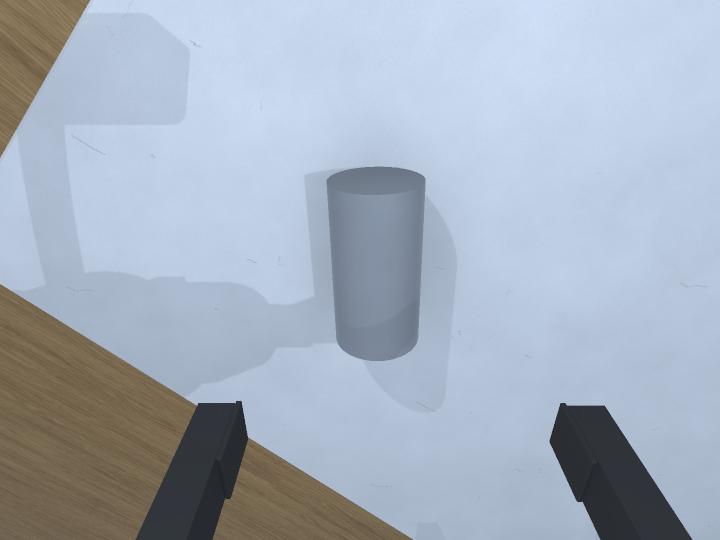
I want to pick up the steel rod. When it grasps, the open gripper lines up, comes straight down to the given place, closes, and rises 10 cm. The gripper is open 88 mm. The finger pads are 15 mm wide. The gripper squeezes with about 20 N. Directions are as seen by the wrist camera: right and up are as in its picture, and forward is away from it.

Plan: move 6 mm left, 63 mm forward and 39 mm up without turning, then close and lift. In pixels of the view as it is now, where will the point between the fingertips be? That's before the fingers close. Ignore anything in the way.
(372, 279)

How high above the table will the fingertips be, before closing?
34 mm

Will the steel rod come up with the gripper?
No.
